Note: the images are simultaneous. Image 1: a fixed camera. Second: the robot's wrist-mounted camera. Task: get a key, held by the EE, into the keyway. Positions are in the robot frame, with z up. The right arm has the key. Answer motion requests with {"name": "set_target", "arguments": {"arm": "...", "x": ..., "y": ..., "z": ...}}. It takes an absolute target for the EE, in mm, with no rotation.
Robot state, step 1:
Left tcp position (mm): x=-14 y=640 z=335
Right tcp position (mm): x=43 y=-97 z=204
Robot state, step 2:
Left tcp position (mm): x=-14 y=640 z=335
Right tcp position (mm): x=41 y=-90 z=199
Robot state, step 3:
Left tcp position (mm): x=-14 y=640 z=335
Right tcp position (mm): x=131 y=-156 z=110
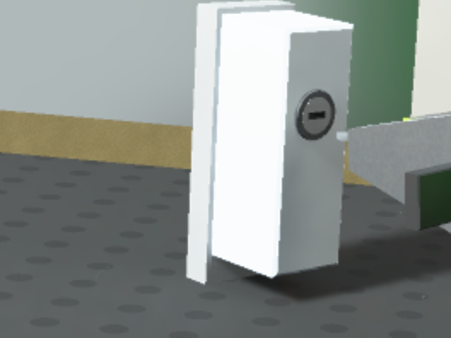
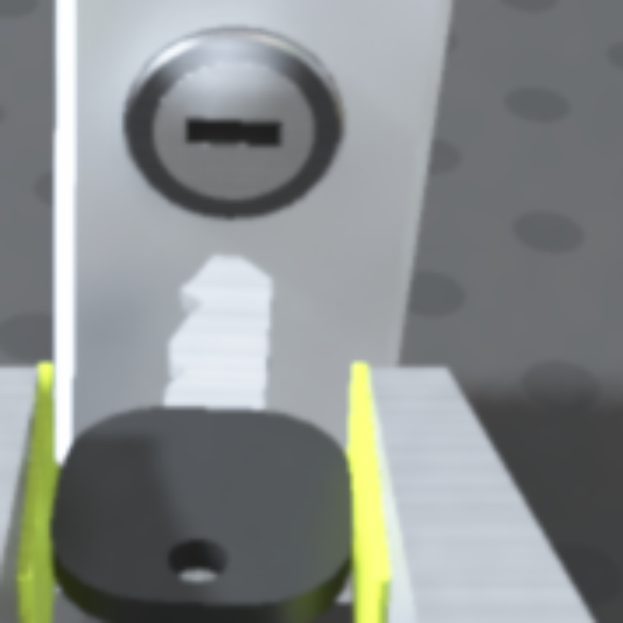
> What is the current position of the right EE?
x=131 y=-156 z=110

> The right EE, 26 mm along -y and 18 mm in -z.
{"name": "set_target", "arguments": {"arm": "right", "x": 131, "y": -182, "z": 92}}
